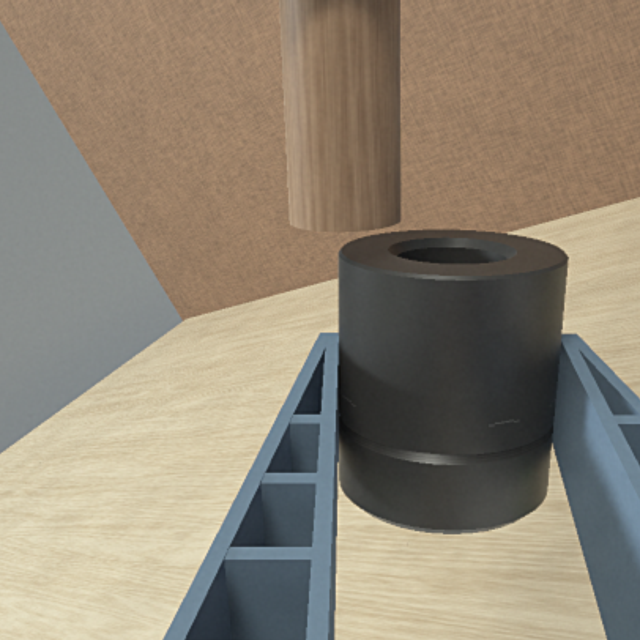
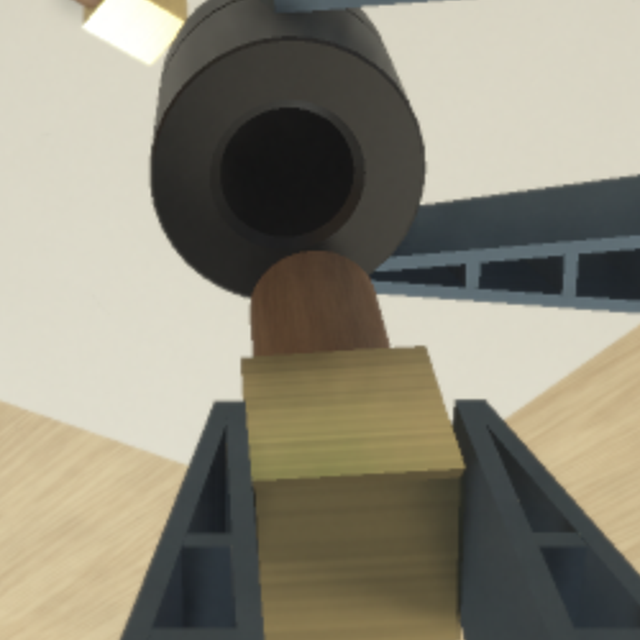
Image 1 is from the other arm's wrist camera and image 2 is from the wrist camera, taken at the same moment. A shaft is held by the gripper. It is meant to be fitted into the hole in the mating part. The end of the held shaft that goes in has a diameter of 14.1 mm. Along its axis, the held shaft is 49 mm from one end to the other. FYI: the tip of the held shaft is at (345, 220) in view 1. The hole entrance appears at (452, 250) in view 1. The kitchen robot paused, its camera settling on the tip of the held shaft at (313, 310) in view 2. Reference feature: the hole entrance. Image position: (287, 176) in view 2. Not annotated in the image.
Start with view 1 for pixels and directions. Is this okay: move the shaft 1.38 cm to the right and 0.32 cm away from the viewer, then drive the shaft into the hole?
Yes. It's already straight, so go ahead.
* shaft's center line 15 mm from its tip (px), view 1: (342, 95)
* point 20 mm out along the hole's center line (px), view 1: (459, 88)
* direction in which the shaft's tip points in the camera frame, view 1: [0.02, 0.93, 0.37]
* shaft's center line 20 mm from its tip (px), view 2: (328, 396)
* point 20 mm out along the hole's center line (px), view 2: (296, 242)
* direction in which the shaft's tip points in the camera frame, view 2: [0.01, -0.49, 0.87]
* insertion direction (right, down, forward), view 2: [0.03, -0.47, 0.88]
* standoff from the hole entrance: 0.42 cm
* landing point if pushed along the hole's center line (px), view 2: (311, 295)
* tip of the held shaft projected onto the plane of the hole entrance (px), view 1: (345, 253)
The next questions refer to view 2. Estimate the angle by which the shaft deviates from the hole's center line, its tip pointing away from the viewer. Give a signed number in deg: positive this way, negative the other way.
-1.5
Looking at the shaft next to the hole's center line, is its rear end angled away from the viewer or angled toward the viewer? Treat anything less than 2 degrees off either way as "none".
none
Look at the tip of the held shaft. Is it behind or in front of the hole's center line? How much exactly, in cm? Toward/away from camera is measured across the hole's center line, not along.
1.41 cm behind
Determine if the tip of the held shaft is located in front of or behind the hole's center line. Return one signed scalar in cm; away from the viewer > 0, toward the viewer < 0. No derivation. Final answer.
1.41
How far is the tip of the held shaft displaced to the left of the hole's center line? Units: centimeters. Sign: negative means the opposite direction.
-0.08
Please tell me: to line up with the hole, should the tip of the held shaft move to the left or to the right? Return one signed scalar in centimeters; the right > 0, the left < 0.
-0.08
